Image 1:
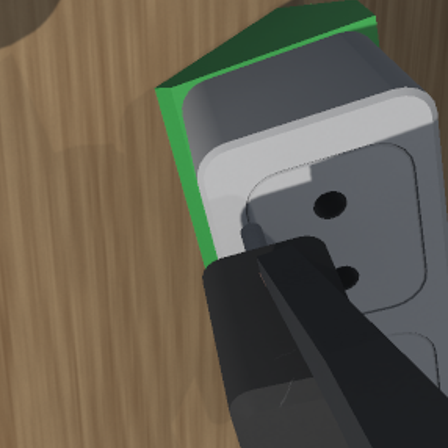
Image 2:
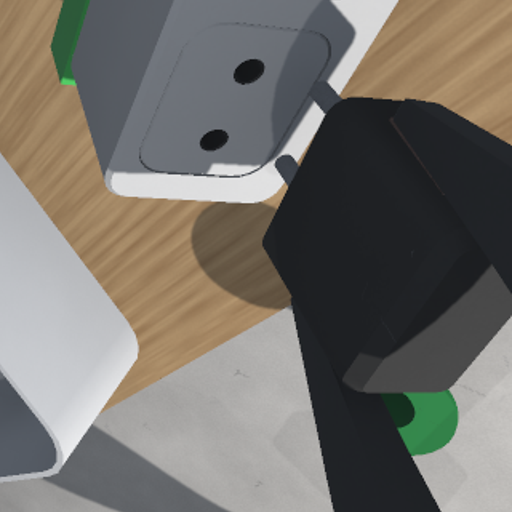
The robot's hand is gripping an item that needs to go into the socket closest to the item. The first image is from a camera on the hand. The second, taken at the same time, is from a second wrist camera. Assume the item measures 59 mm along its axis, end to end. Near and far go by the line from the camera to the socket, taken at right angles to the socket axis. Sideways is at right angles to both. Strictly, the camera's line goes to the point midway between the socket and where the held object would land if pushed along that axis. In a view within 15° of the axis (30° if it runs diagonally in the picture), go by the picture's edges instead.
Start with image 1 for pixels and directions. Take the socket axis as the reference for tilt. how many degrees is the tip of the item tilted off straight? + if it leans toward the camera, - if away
+7°

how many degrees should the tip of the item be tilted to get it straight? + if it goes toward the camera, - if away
-7°

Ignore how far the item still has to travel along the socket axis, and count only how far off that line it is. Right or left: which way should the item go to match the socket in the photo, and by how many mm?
Right, 16.0 mm
